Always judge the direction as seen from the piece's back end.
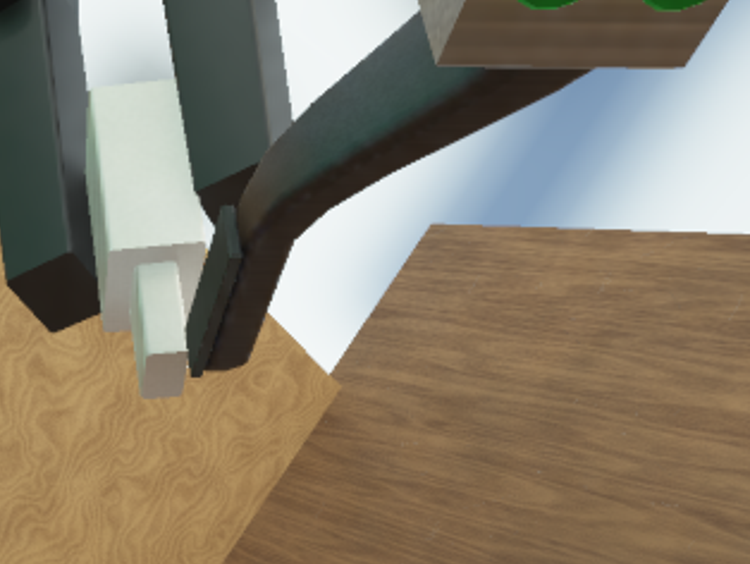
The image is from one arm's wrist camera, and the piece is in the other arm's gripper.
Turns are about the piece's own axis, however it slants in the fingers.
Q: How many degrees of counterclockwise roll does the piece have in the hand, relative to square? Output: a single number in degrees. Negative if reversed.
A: +28

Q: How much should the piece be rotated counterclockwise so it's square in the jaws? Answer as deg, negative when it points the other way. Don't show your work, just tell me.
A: -28
